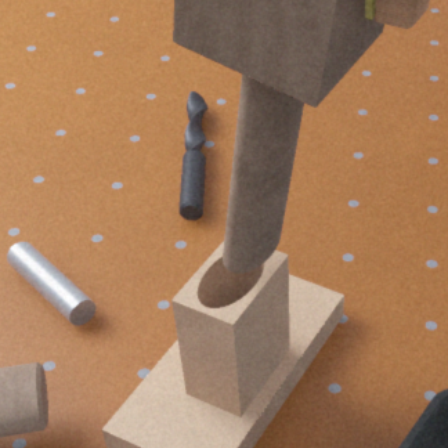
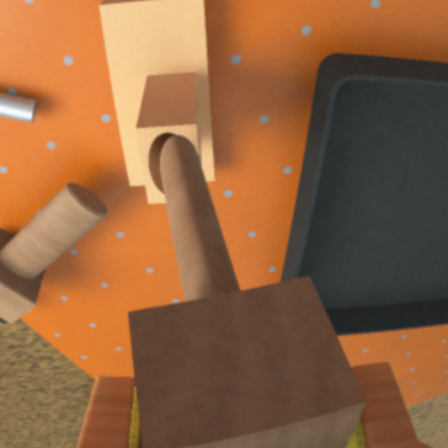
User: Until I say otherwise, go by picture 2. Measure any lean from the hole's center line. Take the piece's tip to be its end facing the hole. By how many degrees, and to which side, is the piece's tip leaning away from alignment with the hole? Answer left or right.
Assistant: 9.0 degrees, left

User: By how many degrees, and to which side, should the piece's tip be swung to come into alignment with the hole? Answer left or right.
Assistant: 9.0 degrees, right

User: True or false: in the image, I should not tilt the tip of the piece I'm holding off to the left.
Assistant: True

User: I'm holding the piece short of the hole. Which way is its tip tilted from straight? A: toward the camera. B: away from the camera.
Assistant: B

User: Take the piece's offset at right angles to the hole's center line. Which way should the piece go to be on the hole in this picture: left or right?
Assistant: left

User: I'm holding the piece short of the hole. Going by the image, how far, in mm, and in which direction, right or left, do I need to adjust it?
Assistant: 3 mm, left

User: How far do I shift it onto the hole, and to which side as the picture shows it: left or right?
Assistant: 3 mm to the left

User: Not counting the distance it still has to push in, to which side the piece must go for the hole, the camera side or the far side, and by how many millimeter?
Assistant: To the far side, 7 mm.

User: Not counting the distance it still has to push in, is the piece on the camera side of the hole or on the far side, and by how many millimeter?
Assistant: On the camera side, 7 mm.

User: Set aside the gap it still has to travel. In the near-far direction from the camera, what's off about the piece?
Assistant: It's too near the camera.
